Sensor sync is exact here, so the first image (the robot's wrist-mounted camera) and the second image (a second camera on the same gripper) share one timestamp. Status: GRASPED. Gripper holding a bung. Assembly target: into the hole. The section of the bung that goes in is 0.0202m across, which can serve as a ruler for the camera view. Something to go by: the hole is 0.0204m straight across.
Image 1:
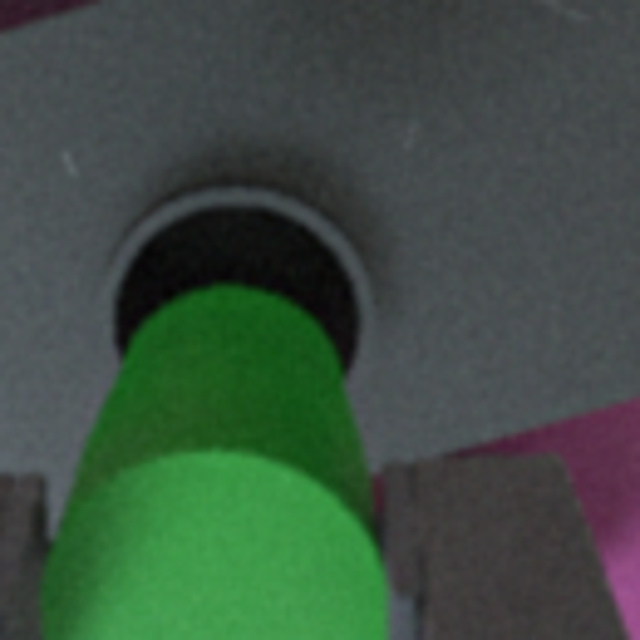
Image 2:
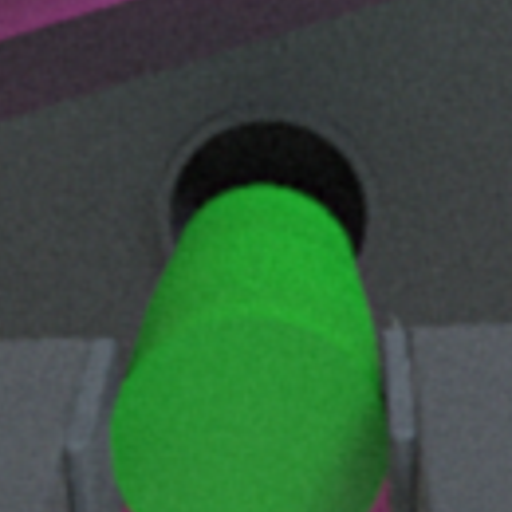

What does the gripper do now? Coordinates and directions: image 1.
It's lined up and straight, so push it straight in.
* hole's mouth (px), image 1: (236, 324)
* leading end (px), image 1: (231, 395)
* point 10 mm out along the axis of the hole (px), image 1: (233, 365)
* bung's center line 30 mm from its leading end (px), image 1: (218, 554)
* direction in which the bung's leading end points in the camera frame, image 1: [-0.01, -0.41, 0.91]
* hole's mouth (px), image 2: (268, 216)
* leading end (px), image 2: (263, 273)
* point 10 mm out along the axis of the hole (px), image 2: (266, 249)
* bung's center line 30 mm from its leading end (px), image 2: (253, 399)
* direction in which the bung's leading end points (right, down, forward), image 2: [-0.01, -0.41, 0.91]
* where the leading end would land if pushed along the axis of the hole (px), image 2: (268, 216)
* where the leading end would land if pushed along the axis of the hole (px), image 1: (237, 324)
